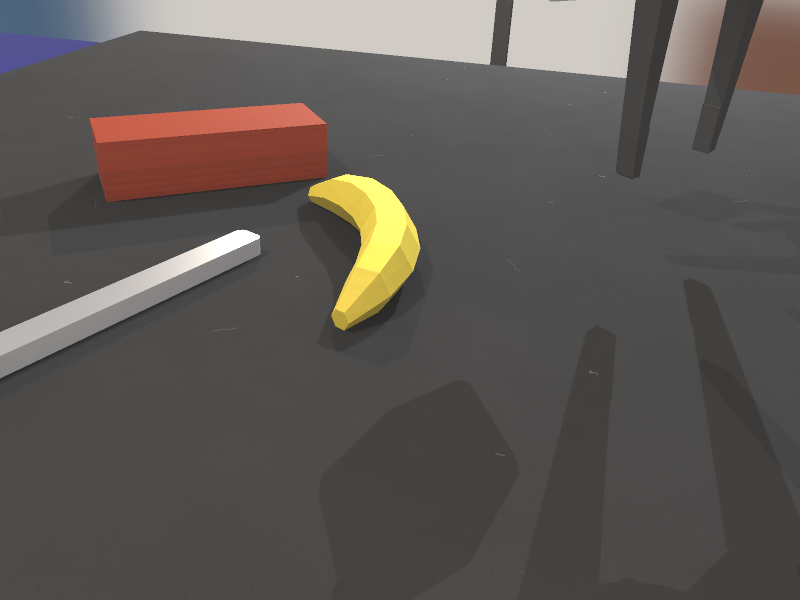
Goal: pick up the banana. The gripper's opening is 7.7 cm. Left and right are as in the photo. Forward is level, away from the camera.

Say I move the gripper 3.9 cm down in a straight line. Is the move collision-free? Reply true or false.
true
